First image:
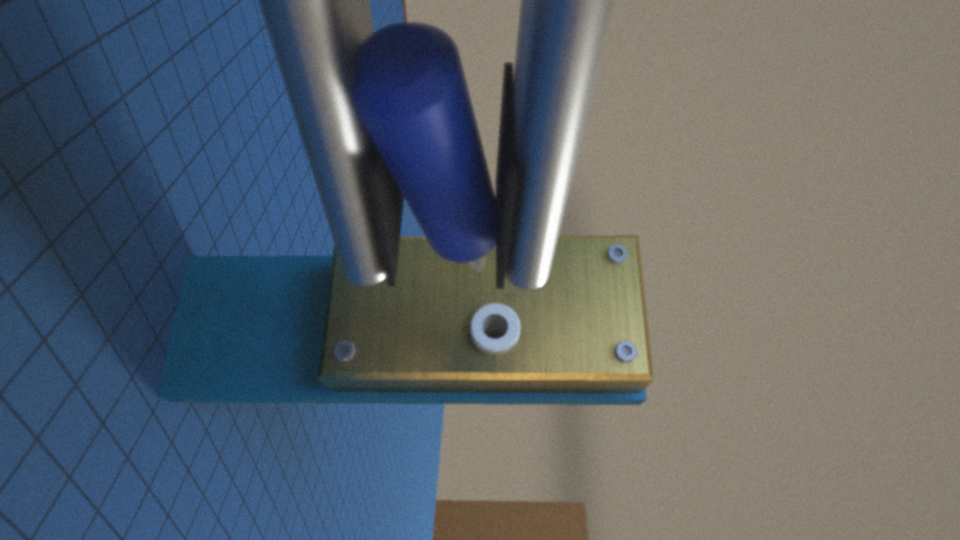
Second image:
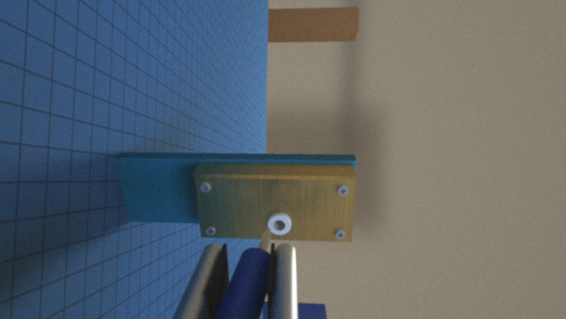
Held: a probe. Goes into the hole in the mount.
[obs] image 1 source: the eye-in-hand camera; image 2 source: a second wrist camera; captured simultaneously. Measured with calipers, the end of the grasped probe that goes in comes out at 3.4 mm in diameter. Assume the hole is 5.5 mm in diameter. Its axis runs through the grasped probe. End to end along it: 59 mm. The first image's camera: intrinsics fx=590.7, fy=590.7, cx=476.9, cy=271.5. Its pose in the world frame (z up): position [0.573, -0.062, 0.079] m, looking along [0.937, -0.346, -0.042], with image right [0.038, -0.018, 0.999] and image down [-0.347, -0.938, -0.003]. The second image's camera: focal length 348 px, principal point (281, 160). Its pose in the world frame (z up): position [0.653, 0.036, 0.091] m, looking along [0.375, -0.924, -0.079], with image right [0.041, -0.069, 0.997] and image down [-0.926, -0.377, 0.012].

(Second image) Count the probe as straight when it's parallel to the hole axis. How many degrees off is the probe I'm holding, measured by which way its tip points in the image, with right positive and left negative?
6°
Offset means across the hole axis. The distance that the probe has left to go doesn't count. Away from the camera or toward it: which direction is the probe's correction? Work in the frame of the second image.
Away from the camera.
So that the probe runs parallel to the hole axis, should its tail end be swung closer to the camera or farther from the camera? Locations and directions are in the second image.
closer
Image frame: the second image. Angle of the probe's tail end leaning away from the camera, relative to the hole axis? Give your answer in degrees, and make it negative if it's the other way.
+3
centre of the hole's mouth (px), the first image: (495, 326)
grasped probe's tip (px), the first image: (480, 270)
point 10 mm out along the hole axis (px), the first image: (494, 310)
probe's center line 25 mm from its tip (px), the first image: (457, 211)
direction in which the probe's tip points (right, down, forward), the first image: [0.15, 0.36, 0.92]
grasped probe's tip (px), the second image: (269, 228)
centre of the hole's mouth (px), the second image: (279, 225)
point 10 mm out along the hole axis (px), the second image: (276, 239)
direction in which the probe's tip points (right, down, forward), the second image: [0.18, -0.44, 0.88]
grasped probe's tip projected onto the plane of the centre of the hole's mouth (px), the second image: (272, 211)
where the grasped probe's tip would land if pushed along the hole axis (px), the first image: (482, 293)
